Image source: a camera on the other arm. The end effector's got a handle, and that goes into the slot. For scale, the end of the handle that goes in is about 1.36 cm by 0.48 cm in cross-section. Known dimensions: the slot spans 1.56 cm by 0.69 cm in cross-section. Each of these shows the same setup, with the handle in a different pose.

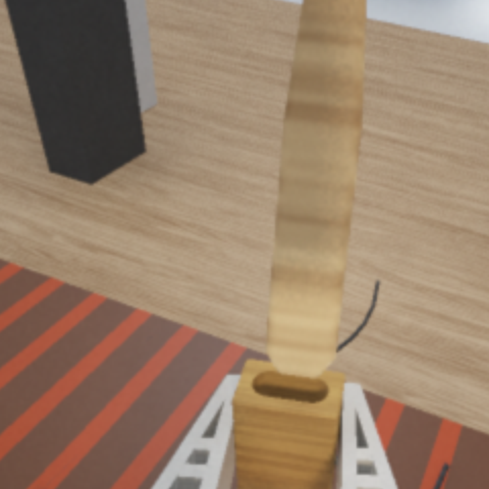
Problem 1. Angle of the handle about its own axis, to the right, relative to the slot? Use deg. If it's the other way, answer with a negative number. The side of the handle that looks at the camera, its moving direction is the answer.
0
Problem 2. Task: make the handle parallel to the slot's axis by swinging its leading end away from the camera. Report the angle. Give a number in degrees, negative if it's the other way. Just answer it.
+24
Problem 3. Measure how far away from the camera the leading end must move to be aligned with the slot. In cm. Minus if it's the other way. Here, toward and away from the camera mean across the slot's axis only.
+0.23
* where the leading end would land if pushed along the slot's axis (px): (297, 395)
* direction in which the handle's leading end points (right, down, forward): [-0.12, 0.96, 0.26]
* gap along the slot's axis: 0.66 cm

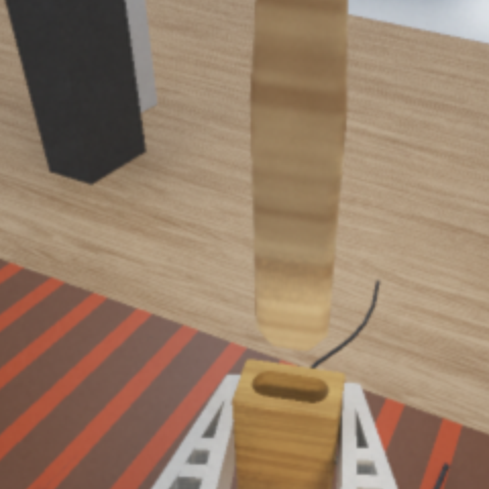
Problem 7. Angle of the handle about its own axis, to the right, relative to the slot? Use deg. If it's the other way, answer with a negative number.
0
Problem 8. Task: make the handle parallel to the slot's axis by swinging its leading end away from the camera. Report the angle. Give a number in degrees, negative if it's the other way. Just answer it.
0
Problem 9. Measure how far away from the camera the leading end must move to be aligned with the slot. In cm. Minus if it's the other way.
0.00
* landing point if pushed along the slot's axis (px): (290, 386)
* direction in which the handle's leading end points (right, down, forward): [-0.09, 0.77, 0.64]
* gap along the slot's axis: 1.21 cm

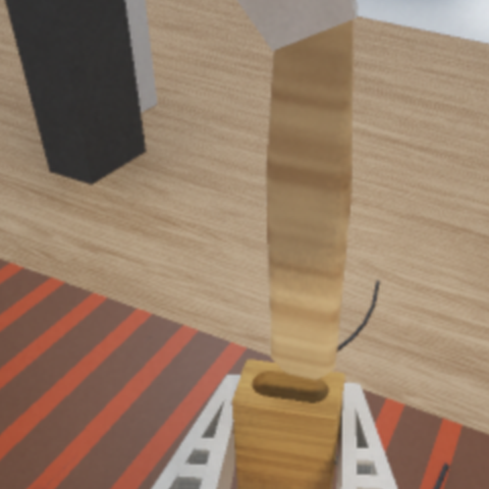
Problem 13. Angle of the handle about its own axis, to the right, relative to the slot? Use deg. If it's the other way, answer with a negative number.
-5
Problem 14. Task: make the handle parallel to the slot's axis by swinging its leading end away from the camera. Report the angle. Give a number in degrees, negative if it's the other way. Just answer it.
-3
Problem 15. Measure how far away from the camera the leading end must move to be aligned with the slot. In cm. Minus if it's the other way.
-0.40
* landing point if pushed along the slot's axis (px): (302, 372)
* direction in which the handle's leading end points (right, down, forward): [-0.08, 0.73, 0.68]
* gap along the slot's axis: 0.03 cm

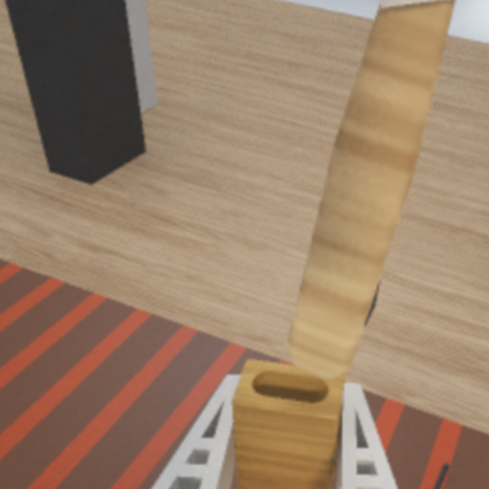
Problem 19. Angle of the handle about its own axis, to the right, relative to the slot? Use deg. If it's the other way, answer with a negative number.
-10
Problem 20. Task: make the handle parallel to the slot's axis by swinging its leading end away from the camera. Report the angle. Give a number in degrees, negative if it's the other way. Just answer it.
+5
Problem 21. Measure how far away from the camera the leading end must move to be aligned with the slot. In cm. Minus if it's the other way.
-0.18
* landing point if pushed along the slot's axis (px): (313, 380)
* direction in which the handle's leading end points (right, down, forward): [-0.24, 0.80, 0.55]
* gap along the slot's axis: 0.32 cm

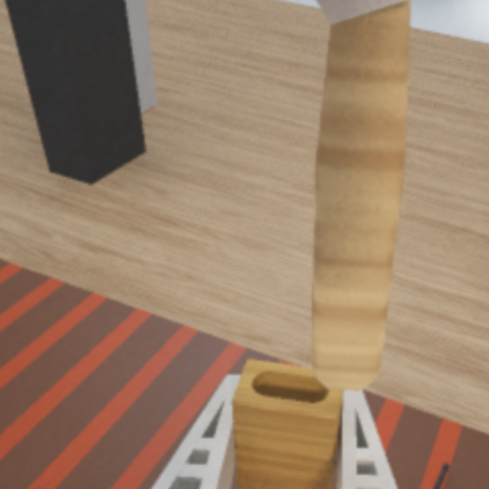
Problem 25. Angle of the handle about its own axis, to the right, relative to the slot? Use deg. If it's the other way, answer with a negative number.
+5
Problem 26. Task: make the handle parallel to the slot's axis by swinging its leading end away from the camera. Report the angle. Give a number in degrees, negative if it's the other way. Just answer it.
+4
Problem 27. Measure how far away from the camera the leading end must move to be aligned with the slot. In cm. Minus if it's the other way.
+0.15
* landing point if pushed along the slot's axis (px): (342, 395)
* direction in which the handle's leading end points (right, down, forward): [-0.06, 0.81, 0.58]
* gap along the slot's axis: 0.33 cm

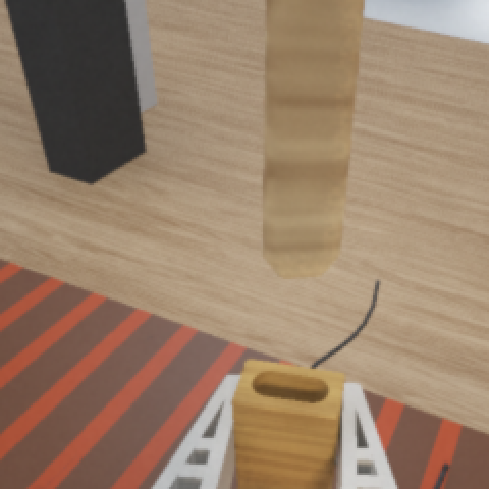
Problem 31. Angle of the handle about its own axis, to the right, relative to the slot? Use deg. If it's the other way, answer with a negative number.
+23
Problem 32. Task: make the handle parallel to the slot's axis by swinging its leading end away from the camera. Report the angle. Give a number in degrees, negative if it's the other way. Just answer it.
+8
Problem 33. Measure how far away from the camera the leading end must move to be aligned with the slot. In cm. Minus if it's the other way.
-0.15
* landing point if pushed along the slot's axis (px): (296, 381)
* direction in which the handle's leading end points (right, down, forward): [-0.09, 0.85, 0.53]
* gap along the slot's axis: 2.75 cm

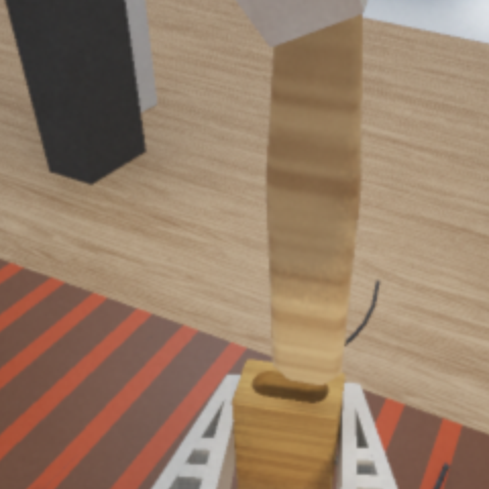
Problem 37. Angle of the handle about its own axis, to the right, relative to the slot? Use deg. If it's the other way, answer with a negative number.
-2
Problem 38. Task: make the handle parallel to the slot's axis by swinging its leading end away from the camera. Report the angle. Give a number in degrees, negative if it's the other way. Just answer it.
-7
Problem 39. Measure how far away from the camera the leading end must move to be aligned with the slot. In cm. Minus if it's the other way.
+0.04
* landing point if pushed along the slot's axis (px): (306, 388)
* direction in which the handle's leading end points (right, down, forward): [-0.08, 0.69, 0.72]
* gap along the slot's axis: 0.35 cm
